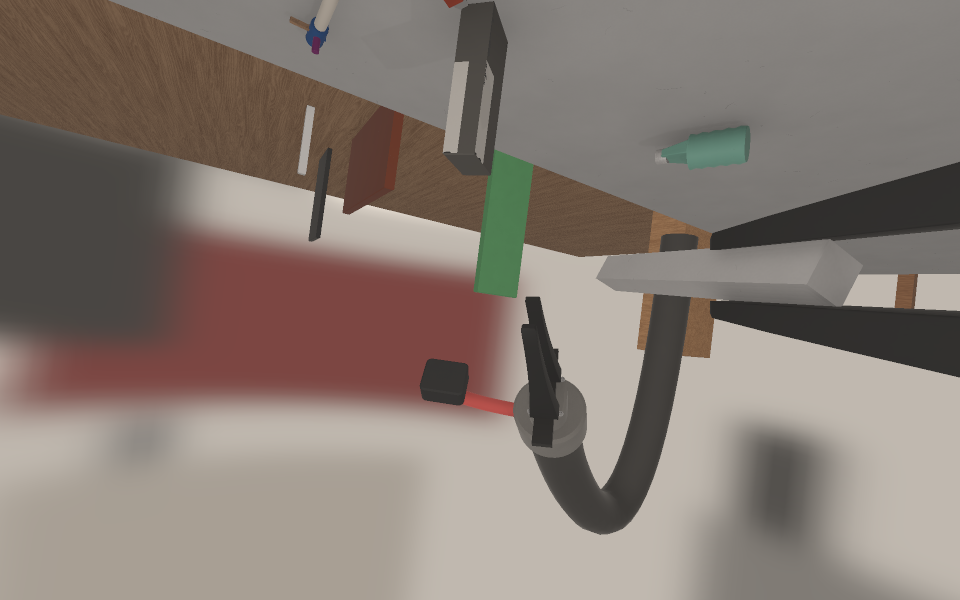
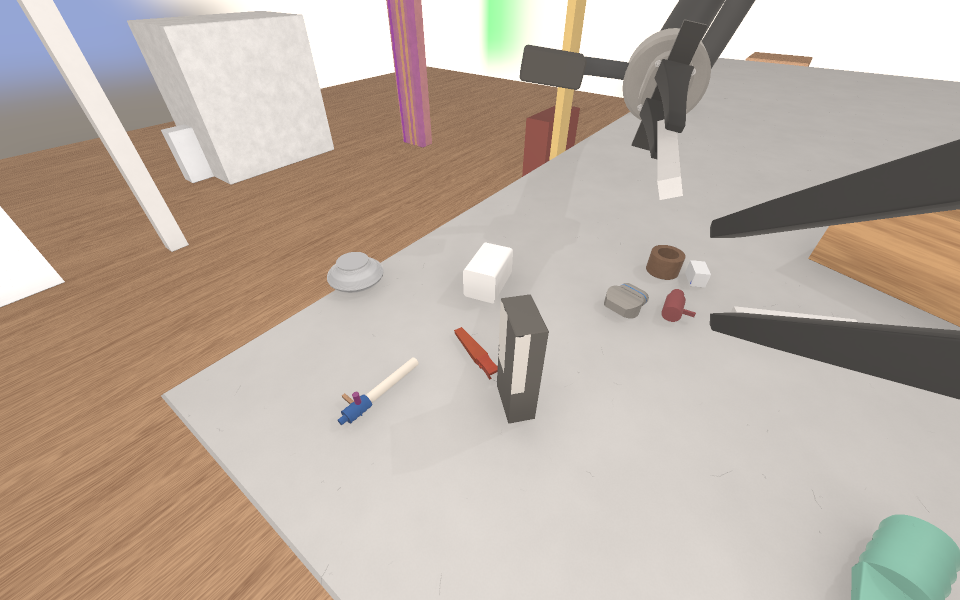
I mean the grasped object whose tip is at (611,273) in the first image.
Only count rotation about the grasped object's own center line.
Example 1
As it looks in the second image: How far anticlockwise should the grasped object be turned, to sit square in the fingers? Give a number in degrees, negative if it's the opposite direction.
-31
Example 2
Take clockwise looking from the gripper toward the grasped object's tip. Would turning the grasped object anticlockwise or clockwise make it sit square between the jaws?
anticlockwise
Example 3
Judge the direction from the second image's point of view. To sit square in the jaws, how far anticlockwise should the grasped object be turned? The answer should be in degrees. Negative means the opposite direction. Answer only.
-31
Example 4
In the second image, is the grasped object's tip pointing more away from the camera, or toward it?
toward
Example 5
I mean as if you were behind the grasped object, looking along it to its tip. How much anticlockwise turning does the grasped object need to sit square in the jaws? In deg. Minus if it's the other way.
31
